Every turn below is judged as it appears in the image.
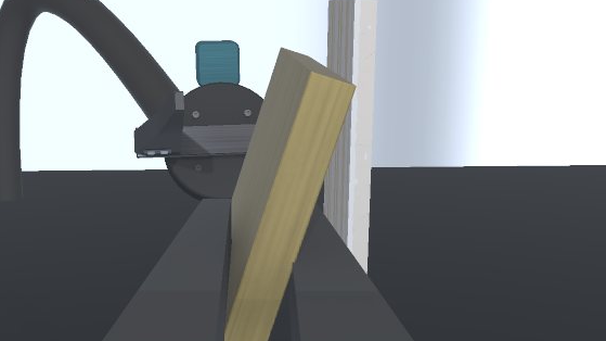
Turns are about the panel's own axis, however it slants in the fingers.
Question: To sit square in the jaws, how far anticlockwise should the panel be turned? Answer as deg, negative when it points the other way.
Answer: 18
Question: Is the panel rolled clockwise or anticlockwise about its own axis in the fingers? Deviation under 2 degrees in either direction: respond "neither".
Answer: Clockwise
